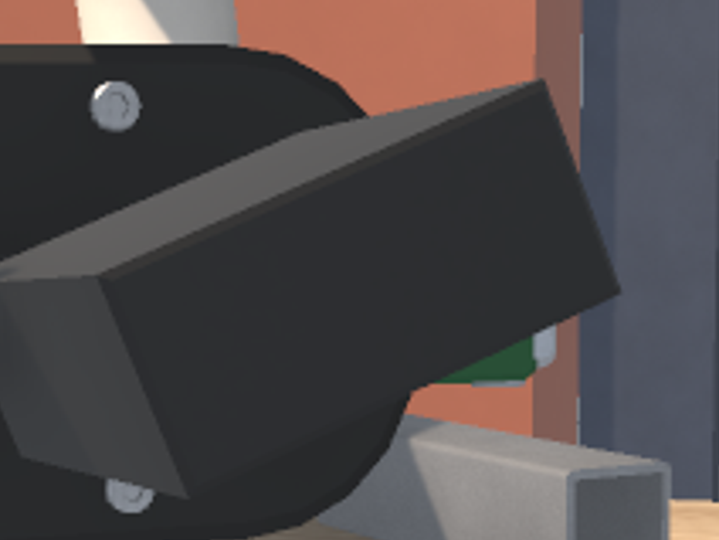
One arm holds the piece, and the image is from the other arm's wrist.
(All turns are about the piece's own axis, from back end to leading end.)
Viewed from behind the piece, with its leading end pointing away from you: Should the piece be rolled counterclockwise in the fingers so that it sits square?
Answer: yes

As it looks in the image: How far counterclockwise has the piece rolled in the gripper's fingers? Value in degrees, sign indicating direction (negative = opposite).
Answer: 21

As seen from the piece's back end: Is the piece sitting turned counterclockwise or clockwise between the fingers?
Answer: clockwise
